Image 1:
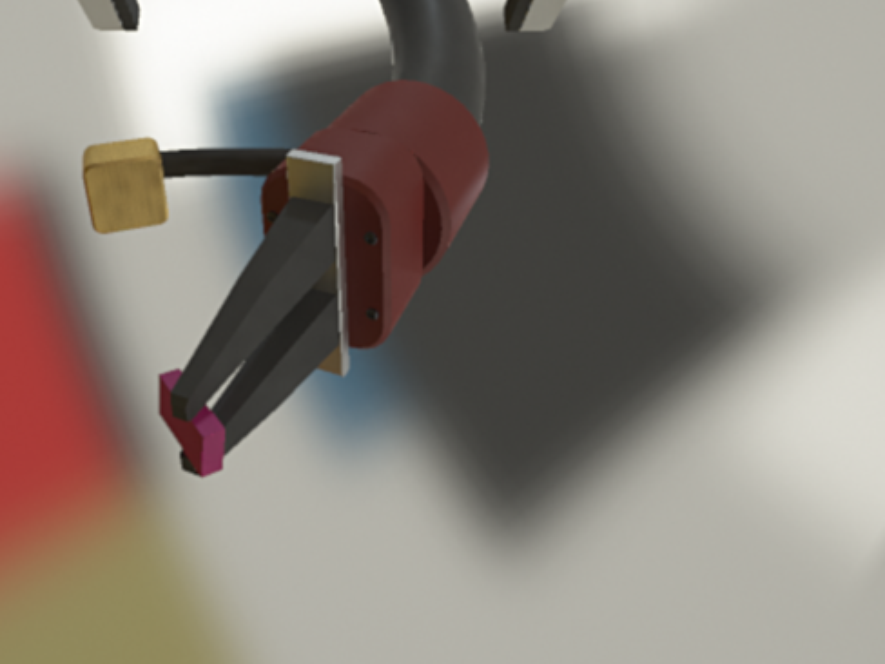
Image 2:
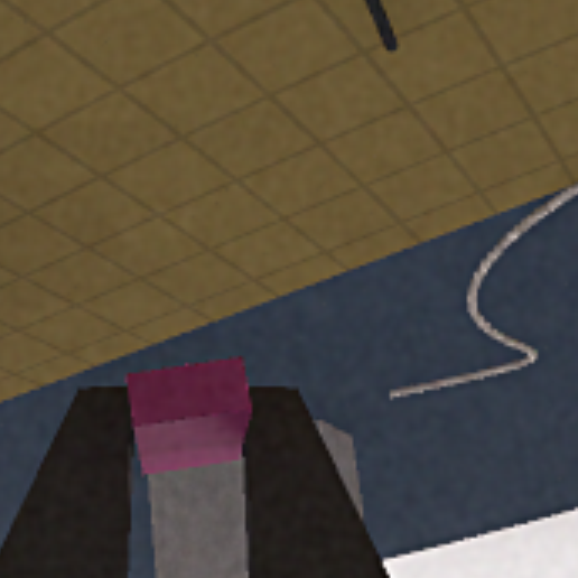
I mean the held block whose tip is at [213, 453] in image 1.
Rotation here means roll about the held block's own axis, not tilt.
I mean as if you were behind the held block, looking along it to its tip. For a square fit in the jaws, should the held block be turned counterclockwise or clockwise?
clockwise
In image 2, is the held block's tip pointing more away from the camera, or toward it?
away
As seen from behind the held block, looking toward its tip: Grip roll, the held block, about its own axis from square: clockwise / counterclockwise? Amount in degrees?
9 degrees counterclockwise
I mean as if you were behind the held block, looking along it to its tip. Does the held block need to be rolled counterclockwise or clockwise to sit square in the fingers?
clockwise
